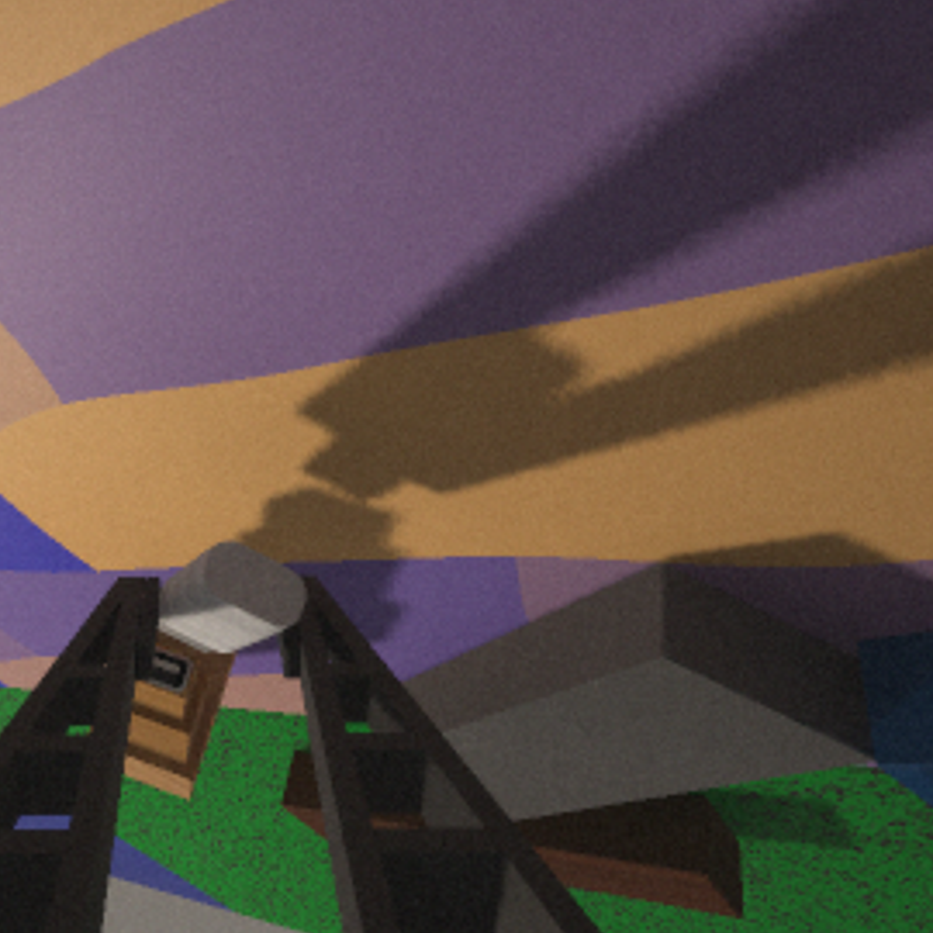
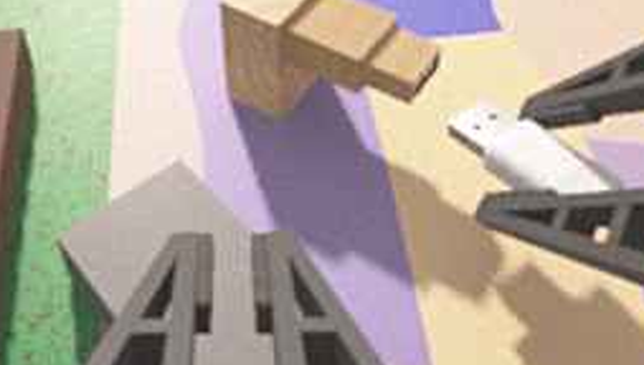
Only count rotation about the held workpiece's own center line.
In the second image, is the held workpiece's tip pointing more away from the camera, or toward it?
Away
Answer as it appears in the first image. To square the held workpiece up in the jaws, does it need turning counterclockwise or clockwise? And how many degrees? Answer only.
23 degrees counterclockwise
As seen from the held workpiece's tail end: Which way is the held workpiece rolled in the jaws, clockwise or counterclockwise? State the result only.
Clockwise
